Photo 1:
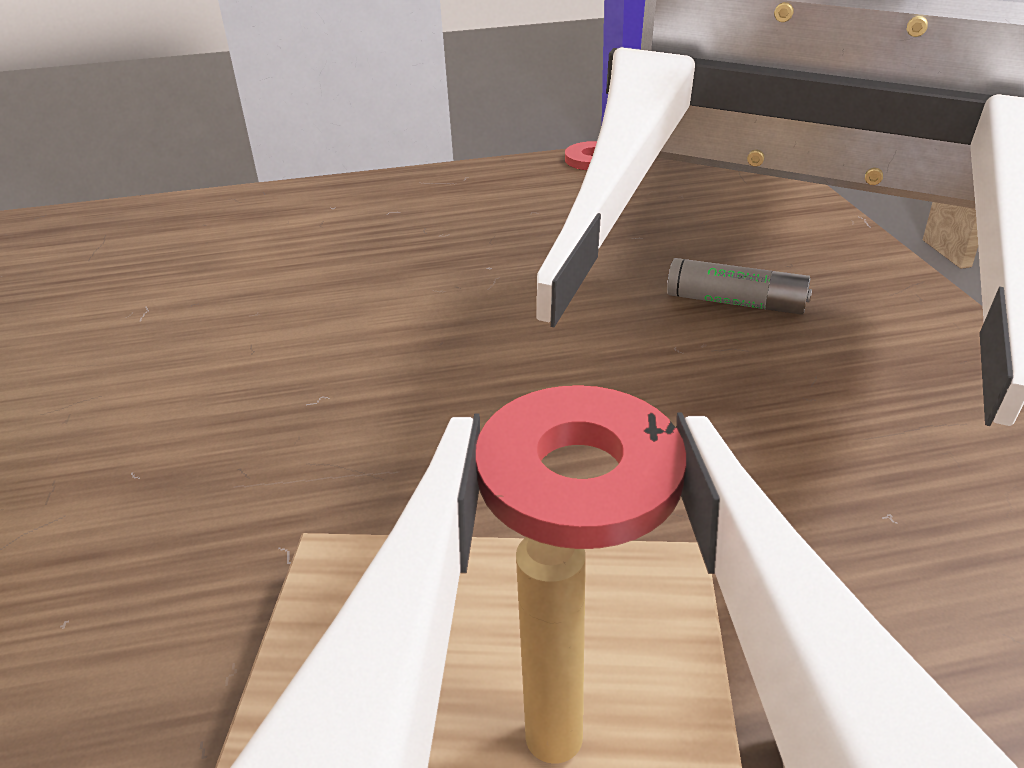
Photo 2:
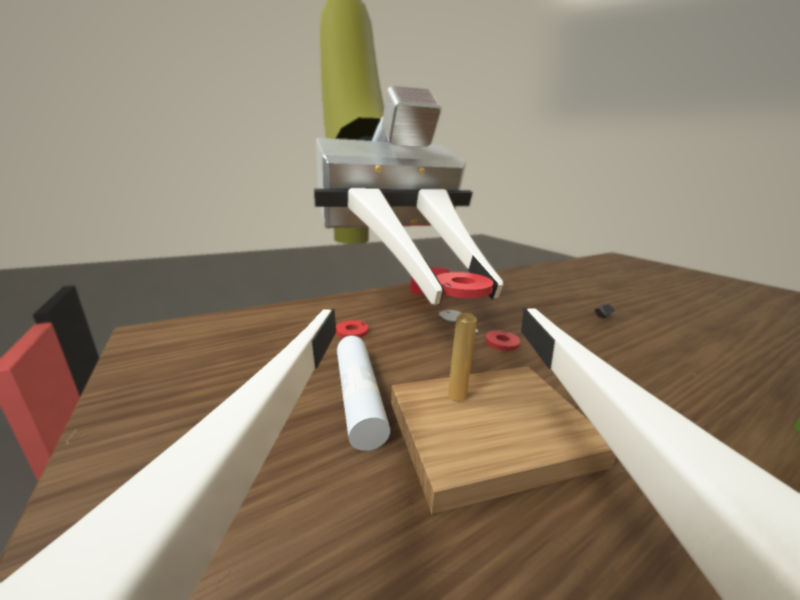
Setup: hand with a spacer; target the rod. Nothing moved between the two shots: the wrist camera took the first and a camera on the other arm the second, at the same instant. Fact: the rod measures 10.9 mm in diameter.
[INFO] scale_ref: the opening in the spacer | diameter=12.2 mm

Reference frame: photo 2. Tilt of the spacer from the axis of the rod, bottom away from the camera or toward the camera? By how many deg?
Toward, 1 degree
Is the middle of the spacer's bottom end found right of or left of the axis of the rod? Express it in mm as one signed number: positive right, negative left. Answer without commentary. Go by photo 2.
-3.9
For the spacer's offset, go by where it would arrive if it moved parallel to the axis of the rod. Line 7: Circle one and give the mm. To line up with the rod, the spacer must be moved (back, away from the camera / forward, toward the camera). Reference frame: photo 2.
Back, away from the camera, 1.9 mm
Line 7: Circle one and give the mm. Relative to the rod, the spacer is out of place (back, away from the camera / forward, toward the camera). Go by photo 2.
Forward, toward the camera, 1.9 mm
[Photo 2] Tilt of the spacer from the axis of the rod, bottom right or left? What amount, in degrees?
Right, 1 degree
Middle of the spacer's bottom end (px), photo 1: (579, 472)
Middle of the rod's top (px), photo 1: (550, 547)
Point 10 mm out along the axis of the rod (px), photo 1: (549, 499)
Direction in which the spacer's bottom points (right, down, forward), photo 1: [0.02, 0.80, 0.60]
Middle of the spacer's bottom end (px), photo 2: (462, 288)
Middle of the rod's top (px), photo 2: (467, 315)
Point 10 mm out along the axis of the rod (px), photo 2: (469, 298)
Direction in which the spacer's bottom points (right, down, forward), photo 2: [-0.02, 0.94, 0.34]
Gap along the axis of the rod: 15.6 mm
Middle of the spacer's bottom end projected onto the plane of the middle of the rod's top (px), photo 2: (459, 316)
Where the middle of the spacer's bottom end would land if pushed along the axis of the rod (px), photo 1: (578, 548)
